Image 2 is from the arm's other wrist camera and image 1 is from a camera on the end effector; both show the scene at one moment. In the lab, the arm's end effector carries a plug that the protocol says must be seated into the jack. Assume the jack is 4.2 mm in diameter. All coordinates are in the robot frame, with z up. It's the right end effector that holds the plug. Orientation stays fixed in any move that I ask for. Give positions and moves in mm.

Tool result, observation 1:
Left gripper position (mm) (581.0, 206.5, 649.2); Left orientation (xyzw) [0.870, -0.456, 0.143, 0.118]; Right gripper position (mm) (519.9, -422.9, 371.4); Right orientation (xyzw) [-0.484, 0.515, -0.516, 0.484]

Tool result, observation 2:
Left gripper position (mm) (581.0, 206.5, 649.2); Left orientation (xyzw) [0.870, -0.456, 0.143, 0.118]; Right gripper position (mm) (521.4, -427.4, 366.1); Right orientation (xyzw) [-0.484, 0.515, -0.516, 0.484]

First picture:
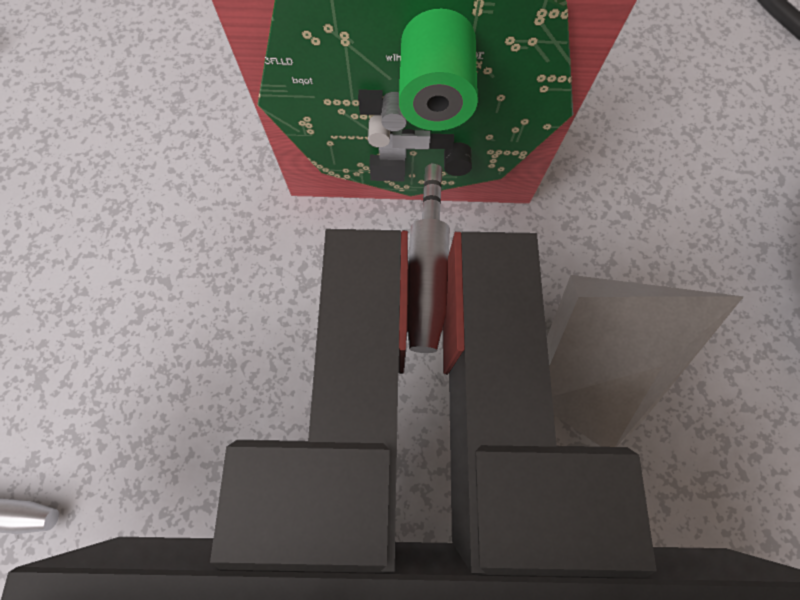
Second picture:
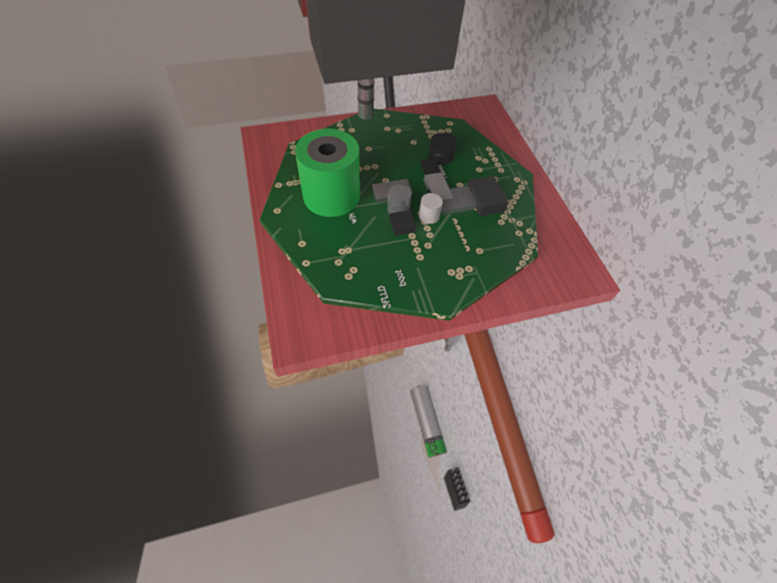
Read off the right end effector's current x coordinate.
521.4 mm
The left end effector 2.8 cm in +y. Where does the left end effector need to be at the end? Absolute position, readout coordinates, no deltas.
(581.0, 234.5, 649.2)
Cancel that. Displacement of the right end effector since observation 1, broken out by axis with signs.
(1.5, -4.5, -5.3)
